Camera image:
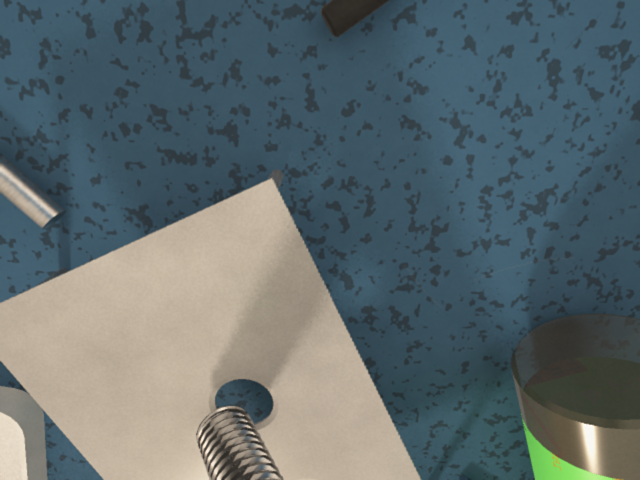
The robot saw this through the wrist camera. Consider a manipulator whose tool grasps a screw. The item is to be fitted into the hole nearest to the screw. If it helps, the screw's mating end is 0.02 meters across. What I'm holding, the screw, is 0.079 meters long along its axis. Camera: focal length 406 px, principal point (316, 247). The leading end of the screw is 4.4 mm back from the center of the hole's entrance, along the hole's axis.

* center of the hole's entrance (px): (243, 404)
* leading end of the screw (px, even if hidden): (223, 427)
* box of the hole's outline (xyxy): [214, 380, 273, 427]
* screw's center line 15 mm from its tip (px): (236, 457)
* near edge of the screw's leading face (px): (227, 405)
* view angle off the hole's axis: 43°
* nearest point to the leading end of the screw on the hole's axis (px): (241, 413)
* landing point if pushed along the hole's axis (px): (226, 418)
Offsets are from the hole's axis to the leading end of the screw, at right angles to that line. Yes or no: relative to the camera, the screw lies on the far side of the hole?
Yes
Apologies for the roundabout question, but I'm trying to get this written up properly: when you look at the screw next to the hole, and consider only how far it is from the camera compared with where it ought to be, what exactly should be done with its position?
Move it closer to the camera
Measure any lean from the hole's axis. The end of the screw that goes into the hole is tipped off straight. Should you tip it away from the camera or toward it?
toward
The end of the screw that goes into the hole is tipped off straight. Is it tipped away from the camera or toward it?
away
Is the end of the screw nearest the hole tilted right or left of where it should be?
left
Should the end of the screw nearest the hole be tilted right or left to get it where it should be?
right
